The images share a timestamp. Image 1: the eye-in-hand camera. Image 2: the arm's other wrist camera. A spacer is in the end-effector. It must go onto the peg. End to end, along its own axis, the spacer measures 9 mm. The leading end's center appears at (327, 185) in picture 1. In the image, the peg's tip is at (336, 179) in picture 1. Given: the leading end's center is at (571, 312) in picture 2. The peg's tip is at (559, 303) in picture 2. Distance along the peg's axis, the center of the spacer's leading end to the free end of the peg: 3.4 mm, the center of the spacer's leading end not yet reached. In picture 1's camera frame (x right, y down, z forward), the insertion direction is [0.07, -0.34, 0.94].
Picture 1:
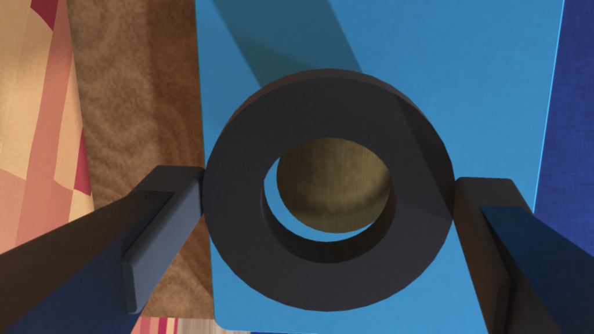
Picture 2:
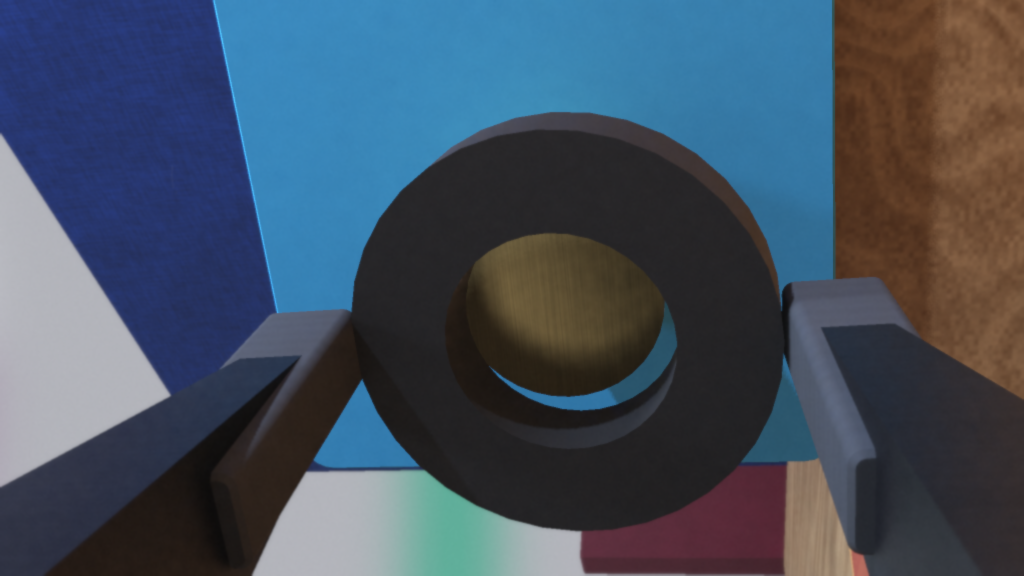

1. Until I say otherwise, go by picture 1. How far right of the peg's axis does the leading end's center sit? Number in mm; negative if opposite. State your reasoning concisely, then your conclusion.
Leading end at (327, 185), peg at (336, 179)
Gap along the axis ≈ 3.4 mm
Pushed straight on, it lands at (327, 179)
Its miss has a component of 8.9 px left
Scale that way ≈ 4.86 px/mm
Offset = 8.9 / 4.86 = 1.8 mm
=> -1.8

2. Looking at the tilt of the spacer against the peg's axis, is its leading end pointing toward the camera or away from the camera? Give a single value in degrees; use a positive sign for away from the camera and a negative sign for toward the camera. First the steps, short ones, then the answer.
If it were straight, the spacer would be seen about 22° from end-on
It's seen about 21° from end-on
Its back end leans 22 - 21 = 1° toward the camera, so its leading end points away from the camera
=> 1

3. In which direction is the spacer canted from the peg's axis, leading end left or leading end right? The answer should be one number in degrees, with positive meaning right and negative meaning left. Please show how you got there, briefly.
Leading end at (327, 185)
10 mm back along its center line: (328, 204)
If it were straight, that would be at (325, 204)
The difference has a component of 2.6 px right
At about 5.42 px/mm, that's 2.6 / 5.42 = 0.5 mm
Its back end leans asin(0.5 / 10) = 3° that way, so its leading end points left
=> -3

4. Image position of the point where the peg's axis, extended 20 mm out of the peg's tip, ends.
(335, 220)

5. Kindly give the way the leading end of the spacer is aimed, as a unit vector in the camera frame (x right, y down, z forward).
[0.02, -0.33, 0.94]

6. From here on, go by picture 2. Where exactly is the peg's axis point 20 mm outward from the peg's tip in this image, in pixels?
(536, 375)

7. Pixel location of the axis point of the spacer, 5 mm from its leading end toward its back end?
(564, 329)

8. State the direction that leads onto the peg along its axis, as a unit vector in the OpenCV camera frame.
[0.16, -0.35, 0.92]

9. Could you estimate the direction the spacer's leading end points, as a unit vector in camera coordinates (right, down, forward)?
[0.21, -0.36, 0.91]

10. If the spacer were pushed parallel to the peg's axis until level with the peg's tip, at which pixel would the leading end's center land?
(574, 302)

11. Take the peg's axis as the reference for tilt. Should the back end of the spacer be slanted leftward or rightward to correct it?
It should be slanted rightward.

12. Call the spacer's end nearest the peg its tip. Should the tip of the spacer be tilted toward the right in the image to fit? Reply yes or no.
no
